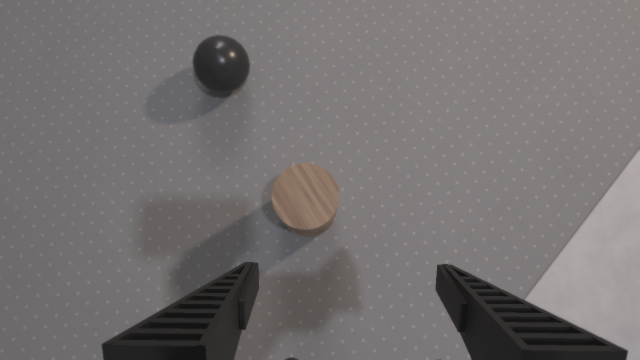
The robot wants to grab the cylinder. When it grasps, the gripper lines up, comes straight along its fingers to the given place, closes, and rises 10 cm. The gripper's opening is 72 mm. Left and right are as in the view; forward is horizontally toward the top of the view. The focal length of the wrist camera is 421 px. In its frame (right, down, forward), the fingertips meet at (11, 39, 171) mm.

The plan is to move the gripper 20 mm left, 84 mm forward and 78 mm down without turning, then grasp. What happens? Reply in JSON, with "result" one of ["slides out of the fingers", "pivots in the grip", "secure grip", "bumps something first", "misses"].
{"result": "misses"}

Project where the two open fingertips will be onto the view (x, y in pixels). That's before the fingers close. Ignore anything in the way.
(249, 137) and (363, 138)

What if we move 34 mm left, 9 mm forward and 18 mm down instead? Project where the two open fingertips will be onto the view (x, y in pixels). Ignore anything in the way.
(191, 254) and (350, 256)

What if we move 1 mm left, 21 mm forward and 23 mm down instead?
(264, 228) and (417, 229)
